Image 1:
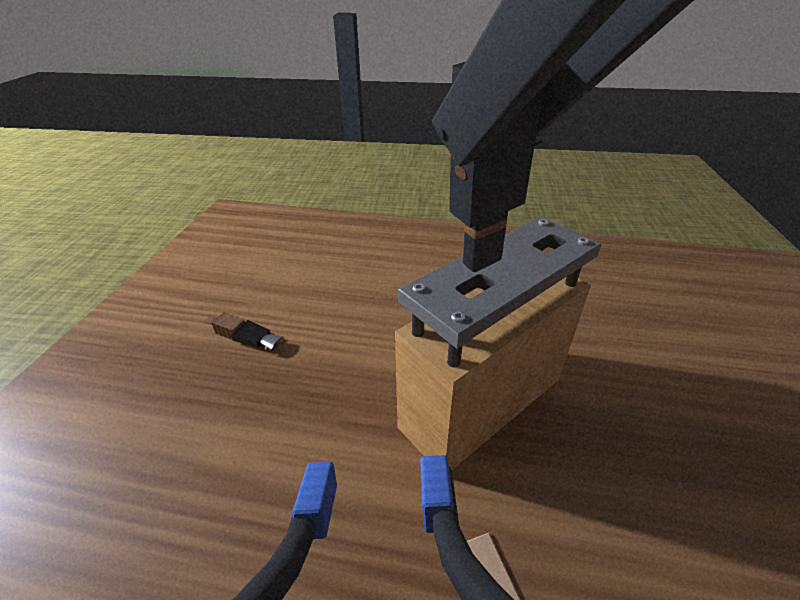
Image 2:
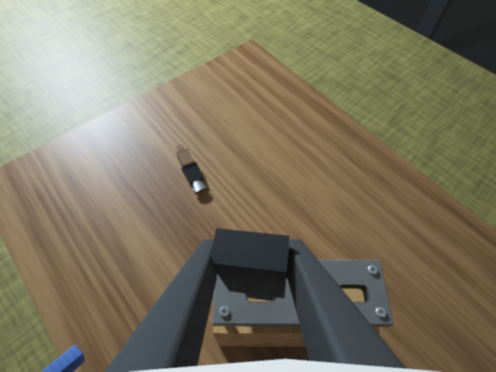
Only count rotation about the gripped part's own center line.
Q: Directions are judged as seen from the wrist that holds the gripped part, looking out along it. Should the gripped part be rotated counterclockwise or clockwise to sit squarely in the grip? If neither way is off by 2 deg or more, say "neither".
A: counterclockwise
